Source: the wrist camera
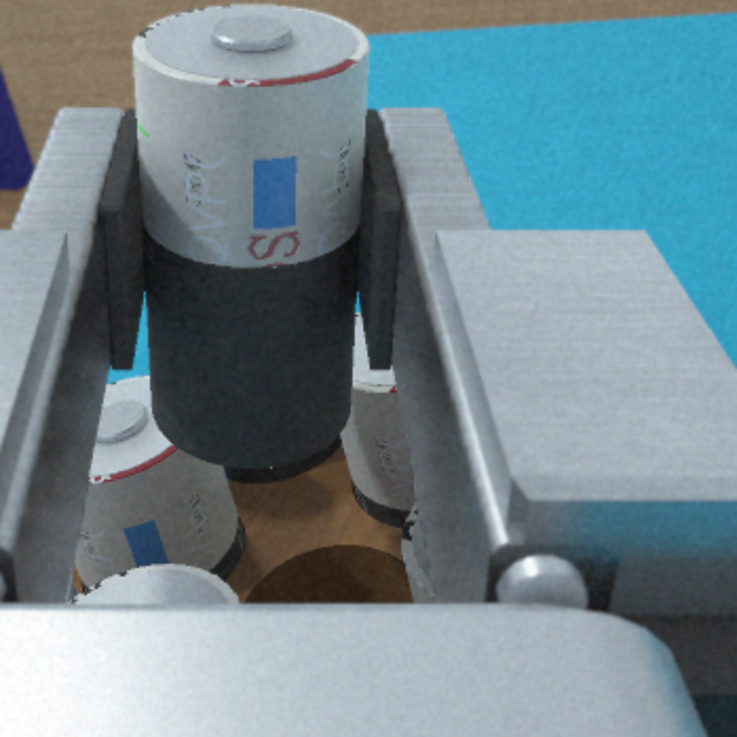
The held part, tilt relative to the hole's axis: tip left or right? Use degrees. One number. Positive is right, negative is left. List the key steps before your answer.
Tip at (251, 401)
50 mm back along its center line: (251, 39)
If it were straight, that would be at (147, 40)
The difference has a component of 98.9 px right
At about 8.89 px/mm, that's 98.9 / 8.89 = 11.1 mm
Its rear end leans asin(11.1 / 50) = 13° that way, so its tip points left
Final answer: -13
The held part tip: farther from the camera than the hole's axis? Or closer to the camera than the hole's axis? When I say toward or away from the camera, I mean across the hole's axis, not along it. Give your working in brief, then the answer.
Tip at (251, 401), hole at (329, 613)
Gap along the axis ≈ 34.4 mm
Pushed straight in, it lands at (309, 603)
Its miss has a component of 15.8 px farther from the camera
Scale that way ≈ 5.26 px/mm
Offset = 15.8 / 5.26 = 3.0 mm
Final answer: farther
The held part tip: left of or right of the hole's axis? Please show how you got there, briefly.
Tip at (251, 401), hole at (329, 613)
Gap along the axis ≈ 34.4 mm
Pushed straight in, it lands at (309, 603)
Its miss has a component of 16.9 px left
Scale that way ≈ 7.14 px/mm
Offset = 16.9 / 7.14 = 2.4 mm
Final answer: left
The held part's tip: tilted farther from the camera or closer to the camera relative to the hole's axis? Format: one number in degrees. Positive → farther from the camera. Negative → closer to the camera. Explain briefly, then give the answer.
If it were straight, the held part would be seen about 57° from end-on
It's seen about 51° from end-on
Its rear end leans 57 - 51 = 6° closer to the camera, so its tip points farther from the camera
Final answer: +6
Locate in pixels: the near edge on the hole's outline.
(351, 688)
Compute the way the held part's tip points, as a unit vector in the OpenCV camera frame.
[0.00, 0.90, 0.44]
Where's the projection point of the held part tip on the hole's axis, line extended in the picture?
(272, 409)
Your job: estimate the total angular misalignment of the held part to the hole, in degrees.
15
